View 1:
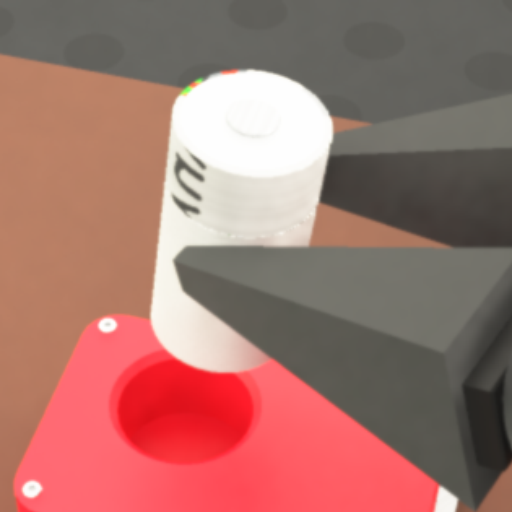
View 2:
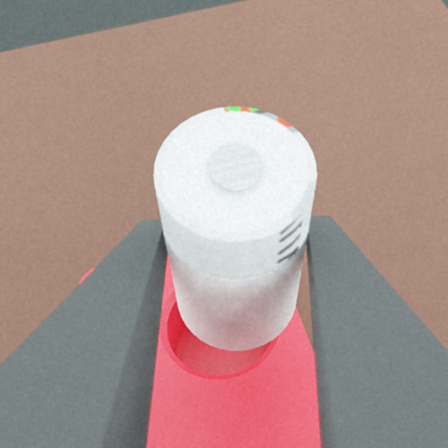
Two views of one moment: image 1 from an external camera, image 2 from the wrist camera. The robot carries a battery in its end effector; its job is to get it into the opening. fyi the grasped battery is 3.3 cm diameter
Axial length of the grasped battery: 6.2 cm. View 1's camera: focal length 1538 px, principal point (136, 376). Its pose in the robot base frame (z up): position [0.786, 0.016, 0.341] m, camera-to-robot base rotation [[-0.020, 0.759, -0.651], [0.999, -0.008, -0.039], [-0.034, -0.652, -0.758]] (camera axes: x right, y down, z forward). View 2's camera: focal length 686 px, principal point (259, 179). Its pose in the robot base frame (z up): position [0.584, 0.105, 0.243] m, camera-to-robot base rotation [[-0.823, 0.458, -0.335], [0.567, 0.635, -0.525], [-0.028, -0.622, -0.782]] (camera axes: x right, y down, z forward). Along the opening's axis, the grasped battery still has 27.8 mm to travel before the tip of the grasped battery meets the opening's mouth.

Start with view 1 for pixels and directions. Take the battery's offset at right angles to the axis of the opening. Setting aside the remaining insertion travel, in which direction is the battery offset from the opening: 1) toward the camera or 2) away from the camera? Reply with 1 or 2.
2
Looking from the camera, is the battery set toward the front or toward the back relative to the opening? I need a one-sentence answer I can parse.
It is set toward the back.
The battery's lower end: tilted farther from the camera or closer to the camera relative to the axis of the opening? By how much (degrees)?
0°
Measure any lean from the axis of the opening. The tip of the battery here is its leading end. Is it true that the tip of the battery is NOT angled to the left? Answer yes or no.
no
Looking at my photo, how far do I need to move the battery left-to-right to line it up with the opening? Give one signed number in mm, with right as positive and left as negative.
-8.7 mm
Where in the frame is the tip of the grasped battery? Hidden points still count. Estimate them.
(221, 320)
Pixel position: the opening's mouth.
(185, 403)
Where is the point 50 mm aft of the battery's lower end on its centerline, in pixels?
(246, 160)
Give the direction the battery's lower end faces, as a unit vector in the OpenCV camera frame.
[-0.06, 0.64, 0.76]
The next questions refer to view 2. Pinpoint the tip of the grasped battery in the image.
(237, 293)
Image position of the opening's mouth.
(220, 321)
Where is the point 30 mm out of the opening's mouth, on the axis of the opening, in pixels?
(212, 271)
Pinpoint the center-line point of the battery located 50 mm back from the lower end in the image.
(235, 197)
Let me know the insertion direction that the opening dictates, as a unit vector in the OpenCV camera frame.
[0.03, 0.62, 0.78]
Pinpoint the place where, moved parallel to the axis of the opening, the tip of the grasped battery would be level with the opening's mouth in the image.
(241, 338)
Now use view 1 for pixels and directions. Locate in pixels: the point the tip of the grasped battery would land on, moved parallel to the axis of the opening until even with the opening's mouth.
(220, 396)
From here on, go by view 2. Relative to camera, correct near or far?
Far
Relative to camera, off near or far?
Near
